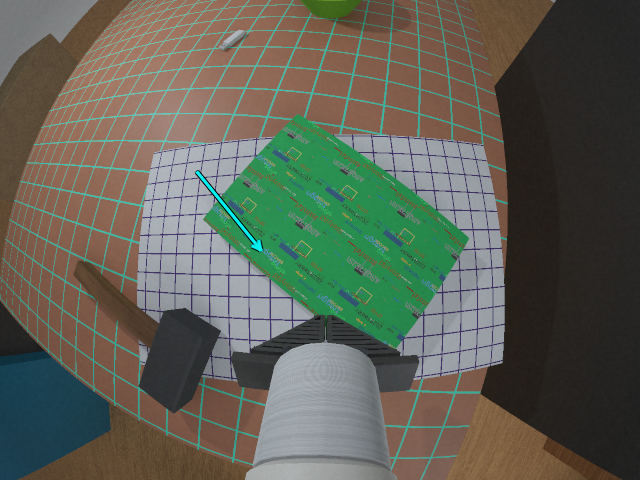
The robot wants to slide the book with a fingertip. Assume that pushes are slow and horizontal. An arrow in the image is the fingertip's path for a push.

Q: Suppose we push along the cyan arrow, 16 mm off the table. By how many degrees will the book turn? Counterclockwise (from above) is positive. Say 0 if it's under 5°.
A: 22

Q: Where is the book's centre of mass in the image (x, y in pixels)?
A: (337, 230)
